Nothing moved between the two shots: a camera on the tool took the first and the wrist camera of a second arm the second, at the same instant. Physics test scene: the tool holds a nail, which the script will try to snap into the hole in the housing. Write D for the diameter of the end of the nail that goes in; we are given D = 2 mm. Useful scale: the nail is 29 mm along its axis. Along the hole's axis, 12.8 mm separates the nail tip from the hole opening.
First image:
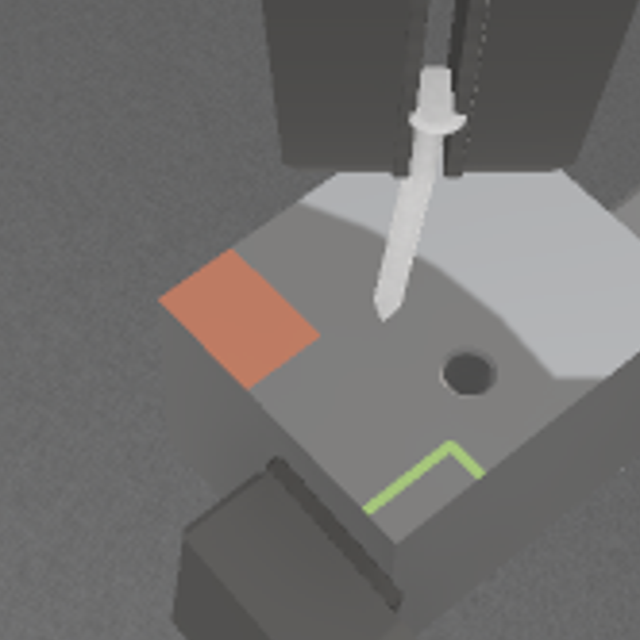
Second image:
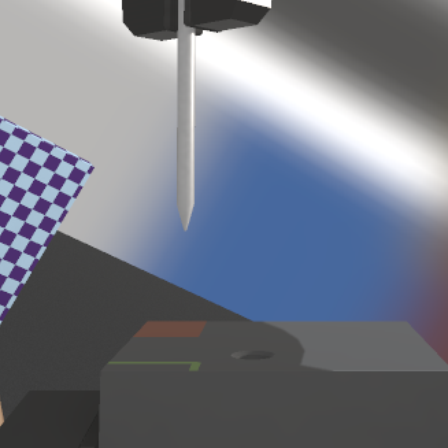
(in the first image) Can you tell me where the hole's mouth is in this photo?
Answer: [468, 372]

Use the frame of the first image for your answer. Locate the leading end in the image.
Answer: [383, 319]

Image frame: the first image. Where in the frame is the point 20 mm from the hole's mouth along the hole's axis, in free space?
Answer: [493, 232]

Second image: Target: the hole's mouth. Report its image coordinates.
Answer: [253, 354]

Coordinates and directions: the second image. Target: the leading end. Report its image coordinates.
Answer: [185, 230]

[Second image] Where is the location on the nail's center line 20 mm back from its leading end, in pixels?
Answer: [186, 50]

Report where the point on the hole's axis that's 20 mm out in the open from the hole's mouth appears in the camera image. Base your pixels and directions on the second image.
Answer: [253, 164]

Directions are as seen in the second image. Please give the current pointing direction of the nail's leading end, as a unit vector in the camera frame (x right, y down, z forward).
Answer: [0.00, 1.00, -0.03]

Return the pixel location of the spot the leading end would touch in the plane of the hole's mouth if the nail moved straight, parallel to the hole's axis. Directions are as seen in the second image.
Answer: [183, 349]

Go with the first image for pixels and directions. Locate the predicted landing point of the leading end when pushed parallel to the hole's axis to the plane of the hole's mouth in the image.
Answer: [374, 403]

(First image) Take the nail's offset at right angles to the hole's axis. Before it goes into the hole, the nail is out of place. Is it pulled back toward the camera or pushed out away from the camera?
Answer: Pulled back

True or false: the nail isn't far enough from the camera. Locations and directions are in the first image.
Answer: True

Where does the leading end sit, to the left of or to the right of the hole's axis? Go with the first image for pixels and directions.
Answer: Left

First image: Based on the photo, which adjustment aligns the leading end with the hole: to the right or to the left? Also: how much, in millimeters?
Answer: Right, 7 mm

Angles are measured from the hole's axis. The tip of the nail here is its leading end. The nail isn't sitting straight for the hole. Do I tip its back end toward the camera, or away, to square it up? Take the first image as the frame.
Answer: Away

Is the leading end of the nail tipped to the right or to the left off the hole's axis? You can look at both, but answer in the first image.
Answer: Left

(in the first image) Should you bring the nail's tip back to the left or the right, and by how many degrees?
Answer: The right, 3.8°
